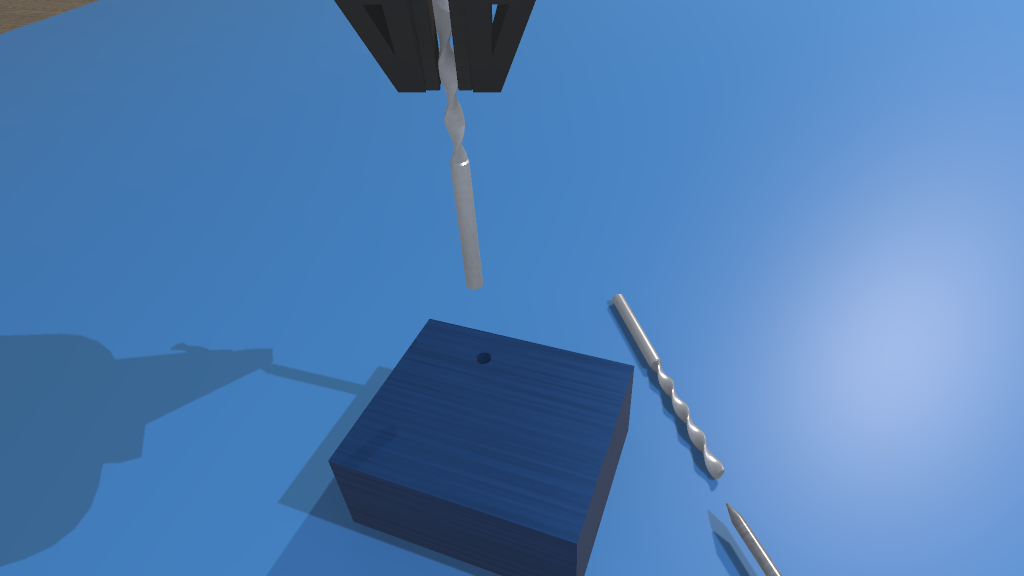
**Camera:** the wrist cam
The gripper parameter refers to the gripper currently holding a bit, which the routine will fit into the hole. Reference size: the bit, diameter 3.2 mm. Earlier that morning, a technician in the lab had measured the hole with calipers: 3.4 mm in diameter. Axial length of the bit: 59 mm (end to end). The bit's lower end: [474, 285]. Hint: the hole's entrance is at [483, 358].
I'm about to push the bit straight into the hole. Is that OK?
Yes. It's lined up and straight, so slide it straight in.
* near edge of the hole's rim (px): [484, 363]
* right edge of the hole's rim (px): [491, 357]
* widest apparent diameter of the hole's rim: 16 px
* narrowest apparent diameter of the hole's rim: 12 px
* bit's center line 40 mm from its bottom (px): [449, 80]
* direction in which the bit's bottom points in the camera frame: [0.06, 0.77, 0.64]
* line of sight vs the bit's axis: 51.2°
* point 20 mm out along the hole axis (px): [474, 285]
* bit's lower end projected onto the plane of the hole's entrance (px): [484, 358]
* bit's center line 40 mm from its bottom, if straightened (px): [448, 80]
